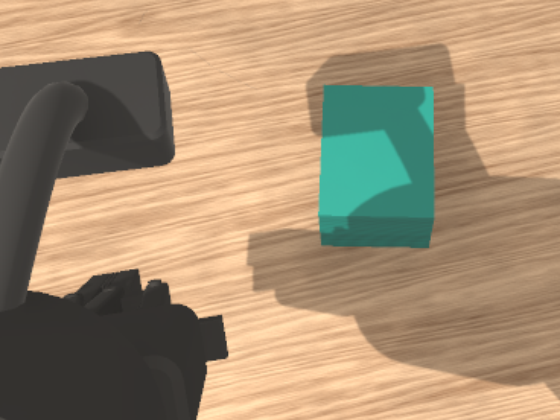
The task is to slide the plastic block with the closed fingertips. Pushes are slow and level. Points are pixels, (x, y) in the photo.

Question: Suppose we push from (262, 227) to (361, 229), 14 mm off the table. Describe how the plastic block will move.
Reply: It slides, and turns counterclockwise by about 30° (seen from above).
